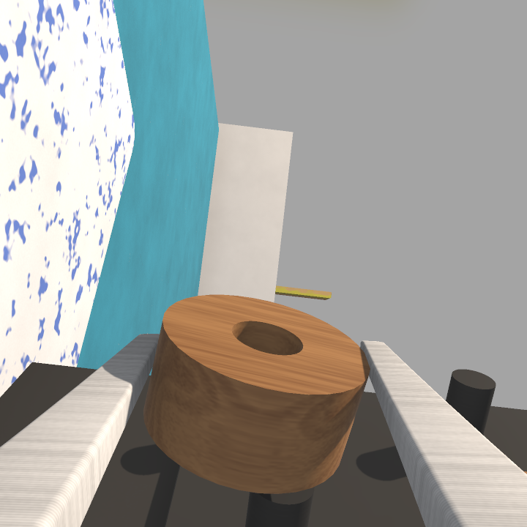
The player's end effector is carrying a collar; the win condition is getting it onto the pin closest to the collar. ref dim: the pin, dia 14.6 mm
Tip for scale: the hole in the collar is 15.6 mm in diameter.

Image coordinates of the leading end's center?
(243, 424)
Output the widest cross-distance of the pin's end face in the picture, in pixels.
64 px
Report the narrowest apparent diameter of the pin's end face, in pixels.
40 px
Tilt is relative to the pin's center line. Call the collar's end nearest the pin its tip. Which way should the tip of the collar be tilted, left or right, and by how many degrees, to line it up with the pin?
Right, 7 degrees
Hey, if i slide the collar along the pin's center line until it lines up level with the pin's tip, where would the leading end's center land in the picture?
(237, 477)
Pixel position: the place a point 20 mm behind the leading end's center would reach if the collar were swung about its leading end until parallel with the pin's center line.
(254, 342)
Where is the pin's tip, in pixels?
(282, 482)
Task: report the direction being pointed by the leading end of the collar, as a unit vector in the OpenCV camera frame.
[-0.24, 0.93, 0.28]
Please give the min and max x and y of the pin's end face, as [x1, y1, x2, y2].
[251, 463, 314, 504]
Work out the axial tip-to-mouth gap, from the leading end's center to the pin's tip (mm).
13.7 mm
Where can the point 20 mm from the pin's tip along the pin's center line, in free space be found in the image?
(294, 405)
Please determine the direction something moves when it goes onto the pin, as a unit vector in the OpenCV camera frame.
[-0.12, 0.95, 0.27]
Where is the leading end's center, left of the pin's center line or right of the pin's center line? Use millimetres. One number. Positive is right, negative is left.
-10.5
